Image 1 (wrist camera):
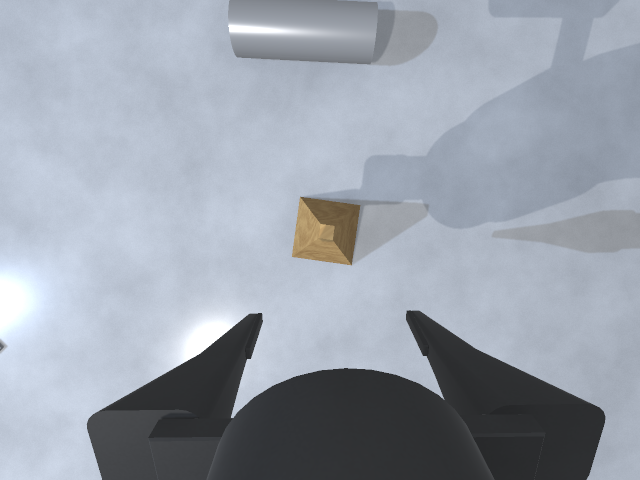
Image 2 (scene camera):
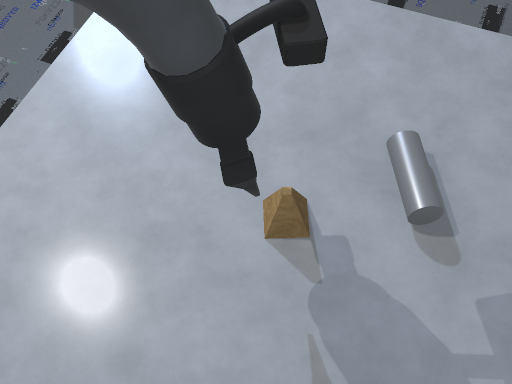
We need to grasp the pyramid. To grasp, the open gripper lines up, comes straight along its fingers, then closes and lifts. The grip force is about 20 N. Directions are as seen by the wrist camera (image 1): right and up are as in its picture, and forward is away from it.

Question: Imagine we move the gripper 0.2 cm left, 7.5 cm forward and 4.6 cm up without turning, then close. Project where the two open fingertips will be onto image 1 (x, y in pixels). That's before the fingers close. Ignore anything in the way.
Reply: (278, 221) and (372, 219)

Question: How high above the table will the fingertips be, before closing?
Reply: 3.9 cm

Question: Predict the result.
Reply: It's held firmly, and lifts cleanly.

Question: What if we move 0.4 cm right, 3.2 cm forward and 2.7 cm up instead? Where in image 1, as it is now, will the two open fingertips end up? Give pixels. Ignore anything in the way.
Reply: (280, 252) and (397, 249)

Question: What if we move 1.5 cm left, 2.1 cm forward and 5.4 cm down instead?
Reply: (239, 413) and (364, 411)

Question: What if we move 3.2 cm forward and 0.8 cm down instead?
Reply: (273, 318) and (390, 316)

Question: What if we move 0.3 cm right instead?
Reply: (269, 317) and (413, 314)

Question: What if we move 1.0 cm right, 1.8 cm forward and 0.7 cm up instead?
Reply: (289, 293) and (416, 291)

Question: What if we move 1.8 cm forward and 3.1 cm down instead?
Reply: (269, 371) and (396, 369)

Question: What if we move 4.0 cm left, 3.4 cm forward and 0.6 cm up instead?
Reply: (201, 292) and (316, 289)

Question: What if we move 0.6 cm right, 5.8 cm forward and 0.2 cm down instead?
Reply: (289, 298) and (390, 296)
